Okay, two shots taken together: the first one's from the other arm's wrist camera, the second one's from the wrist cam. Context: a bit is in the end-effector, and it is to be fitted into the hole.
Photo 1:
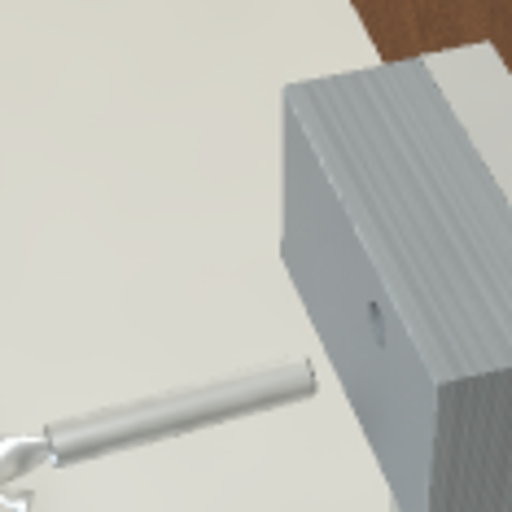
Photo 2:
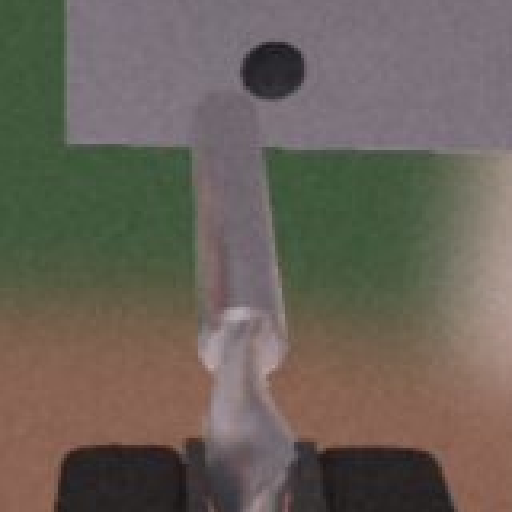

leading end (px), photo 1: [310, 374]
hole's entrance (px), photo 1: [377, 324]
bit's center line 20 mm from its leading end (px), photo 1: [148, 419]
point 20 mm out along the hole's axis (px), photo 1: [218, 360]
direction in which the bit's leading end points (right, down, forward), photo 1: [0.95, -0.26, 0.15]
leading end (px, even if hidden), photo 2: [223, 117]
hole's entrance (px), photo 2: [273, 71]
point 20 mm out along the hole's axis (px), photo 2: [295, 189]
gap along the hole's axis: 10.1 mm
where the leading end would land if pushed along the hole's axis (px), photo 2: [217, 63]
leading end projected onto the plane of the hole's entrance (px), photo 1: [391, 356]

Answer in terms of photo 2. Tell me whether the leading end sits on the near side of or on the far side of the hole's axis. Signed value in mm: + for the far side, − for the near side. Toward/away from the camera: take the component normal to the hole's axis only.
-1.7

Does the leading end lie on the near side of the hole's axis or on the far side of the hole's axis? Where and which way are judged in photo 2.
near side

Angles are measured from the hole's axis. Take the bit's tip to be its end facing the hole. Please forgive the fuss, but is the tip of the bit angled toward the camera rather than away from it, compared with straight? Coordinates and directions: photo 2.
No

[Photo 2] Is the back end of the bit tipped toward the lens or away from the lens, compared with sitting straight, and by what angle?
Toward the lens, 3°

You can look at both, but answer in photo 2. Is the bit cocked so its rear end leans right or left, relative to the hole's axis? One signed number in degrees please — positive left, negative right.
1

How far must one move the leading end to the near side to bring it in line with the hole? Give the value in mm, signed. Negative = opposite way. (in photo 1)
-2.9
